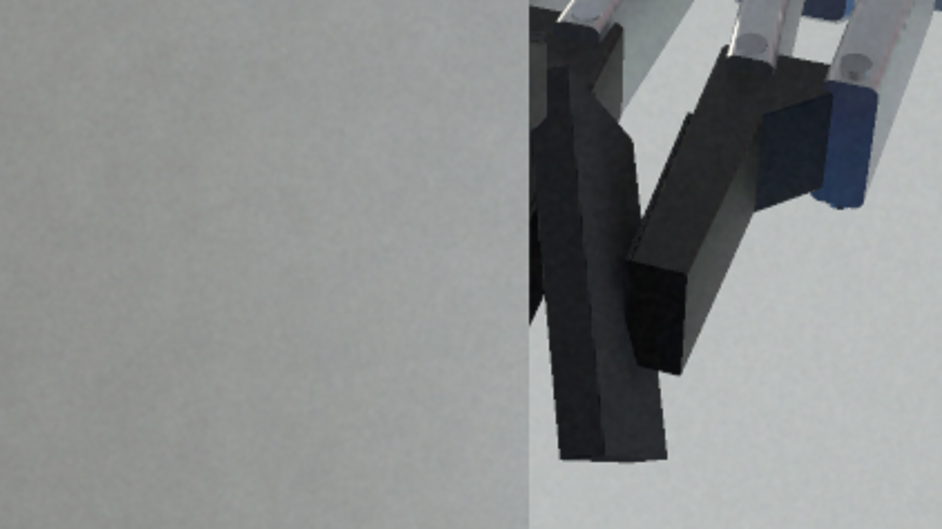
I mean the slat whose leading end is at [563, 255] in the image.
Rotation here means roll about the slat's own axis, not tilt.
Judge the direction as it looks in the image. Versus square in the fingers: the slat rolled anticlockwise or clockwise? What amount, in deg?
anticlockwise, 20°
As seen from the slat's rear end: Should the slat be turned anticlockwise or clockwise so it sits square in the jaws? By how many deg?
anticlockwise, 20°
